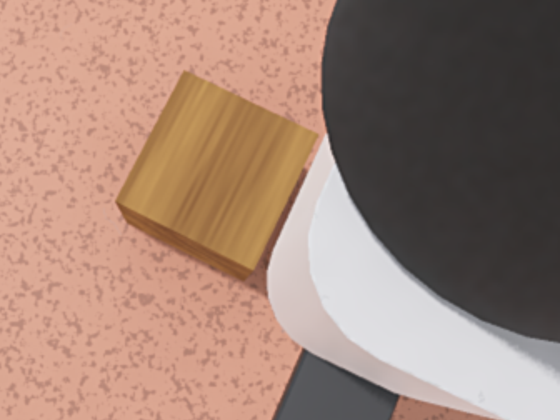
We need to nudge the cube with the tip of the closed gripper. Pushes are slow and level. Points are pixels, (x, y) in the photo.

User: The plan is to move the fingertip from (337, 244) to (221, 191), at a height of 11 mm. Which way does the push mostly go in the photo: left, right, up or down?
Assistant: left

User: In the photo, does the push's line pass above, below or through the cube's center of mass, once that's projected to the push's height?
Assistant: Through it

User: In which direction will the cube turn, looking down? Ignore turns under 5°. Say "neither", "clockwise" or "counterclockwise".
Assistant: neither
